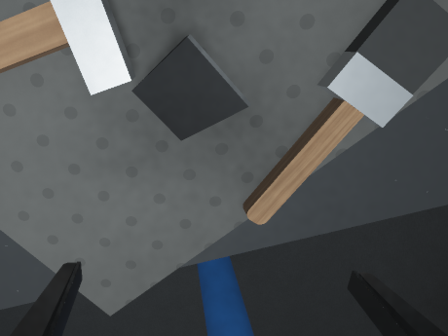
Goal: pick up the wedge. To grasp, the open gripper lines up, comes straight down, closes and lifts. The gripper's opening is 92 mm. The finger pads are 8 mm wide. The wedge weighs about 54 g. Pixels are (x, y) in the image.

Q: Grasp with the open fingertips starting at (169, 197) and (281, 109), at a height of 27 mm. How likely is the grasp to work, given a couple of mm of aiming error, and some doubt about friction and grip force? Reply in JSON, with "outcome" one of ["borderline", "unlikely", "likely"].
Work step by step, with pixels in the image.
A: Way in: clear.
Between the pads: nothing. They close 16 mm to the side of it.
Answer: {"outcome": "unlikely"}
